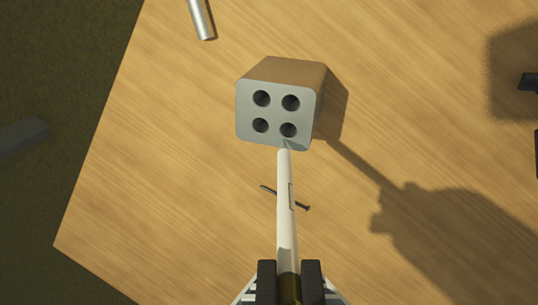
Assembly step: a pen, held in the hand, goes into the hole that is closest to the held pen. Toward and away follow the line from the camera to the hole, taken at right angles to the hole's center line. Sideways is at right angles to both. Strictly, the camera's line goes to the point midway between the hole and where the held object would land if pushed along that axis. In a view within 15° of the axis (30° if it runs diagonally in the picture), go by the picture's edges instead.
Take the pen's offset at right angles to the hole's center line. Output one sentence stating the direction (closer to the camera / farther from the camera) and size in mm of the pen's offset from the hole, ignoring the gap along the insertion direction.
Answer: The pen is 6.3 mm farther from the camera.

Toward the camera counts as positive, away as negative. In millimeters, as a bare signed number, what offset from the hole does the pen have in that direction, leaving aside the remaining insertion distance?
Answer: -6.3

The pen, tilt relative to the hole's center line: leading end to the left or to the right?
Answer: Left

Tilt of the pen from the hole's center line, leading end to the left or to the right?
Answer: Left

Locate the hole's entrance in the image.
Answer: (288, 130)

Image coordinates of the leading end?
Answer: (283, 139)

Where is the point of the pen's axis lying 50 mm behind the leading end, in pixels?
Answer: (285, 181)

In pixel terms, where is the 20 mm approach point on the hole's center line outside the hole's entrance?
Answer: (281, 144)

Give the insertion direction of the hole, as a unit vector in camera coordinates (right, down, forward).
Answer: [0.27, -0.48, 0.84]

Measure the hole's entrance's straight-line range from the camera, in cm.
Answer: 21.8 cm

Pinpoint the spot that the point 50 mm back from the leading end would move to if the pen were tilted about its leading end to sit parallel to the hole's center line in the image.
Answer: (263, 179)
